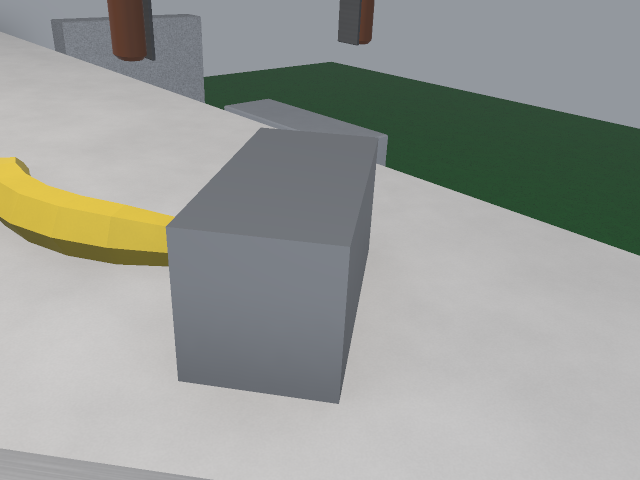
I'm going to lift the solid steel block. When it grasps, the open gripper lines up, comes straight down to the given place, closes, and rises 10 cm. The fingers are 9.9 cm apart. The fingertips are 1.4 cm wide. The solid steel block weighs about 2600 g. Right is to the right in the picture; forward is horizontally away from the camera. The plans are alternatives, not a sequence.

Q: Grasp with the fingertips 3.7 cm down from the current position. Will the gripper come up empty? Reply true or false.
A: true

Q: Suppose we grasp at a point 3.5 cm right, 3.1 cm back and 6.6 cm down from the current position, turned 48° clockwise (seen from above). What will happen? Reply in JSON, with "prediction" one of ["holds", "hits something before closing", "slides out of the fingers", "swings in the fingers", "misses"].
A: {"prediction": "swings in the fingers"}

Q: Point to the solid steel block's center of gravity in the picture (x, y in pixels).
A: (292, 241)

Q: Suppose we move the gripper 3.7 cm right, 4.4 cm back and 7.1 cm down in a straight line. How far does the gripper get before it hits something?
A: About 6.1 cm
